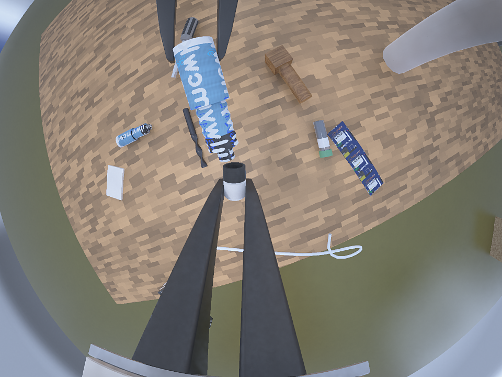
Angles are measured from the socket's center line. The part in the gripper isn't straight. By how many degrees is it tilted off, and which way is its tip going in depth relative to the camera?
3°, tip away from the camera
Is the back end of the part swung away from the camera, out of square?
No
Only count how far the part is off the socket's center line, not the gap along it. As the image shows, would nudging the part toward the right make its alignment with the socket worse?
No
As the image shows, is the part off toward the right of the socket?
No
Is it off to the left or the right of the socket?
left
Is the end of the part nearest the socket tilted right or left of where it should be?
right
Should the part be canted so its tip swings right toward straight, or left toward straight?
Left
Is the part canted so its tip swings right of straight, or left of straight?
Right
